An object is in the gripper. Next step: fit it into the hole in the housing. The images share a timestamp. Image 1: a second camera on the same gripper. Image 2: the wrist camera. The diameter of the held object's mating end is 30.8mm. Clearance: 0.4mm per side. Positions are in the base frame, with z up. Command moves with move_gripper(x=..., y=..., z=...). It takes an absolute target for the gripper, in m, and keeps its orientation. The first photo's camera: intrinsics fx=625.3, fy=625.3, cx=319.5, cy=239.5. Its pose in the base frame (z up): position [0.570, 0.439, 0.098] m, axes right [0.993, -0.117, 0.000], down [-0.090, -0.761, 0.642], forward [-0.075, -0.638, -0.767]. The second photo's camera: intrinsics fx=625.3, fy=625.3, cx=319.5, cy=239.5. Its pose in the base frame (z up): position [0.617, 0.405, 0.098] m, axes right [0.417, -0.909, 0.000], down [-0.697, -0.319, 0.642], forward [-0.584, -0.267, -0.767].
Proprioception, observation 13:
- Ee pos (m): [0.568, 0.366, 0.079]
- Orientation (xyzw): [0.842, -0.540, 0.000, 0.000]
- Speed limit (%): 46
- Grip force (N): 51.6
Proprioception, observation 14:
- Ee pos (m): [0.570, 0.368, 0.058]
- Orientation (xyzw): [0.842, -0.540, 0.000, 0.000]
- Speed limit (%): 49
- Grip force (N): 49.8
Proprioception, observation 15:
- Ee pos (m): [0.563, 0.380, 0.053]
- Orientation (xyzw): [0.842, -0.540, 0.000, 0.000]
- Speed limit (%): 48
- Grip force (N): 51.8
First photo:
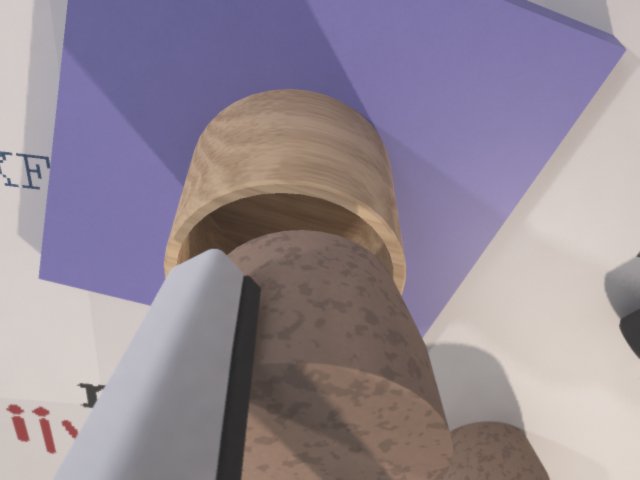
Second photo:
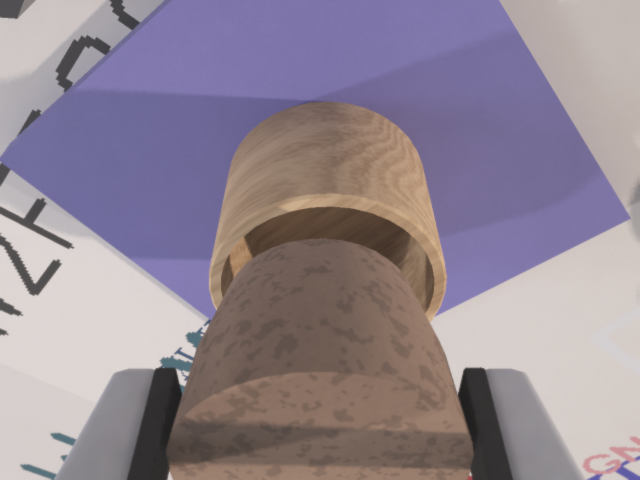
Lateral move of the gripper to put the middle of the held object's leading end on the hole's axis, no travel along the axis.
move_gripper(x=0.560, y=0.377, z=0.053)

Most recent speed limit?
48%

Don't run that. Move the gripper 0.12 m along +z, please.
move_gripper(x=0.563, y=0.380, z=0.173)
